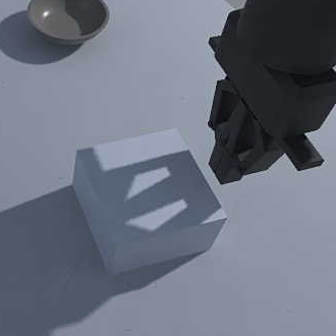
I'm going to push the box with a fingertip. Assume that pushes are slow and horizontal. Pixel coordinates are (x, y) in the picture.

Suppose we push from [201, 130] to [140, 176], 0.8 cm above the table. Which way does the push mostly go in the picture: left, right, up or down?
left

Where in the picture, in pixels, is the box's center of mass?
[143, 199]

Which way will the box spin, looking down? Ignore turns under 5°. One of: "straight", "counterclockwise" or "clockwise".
counterclockwise
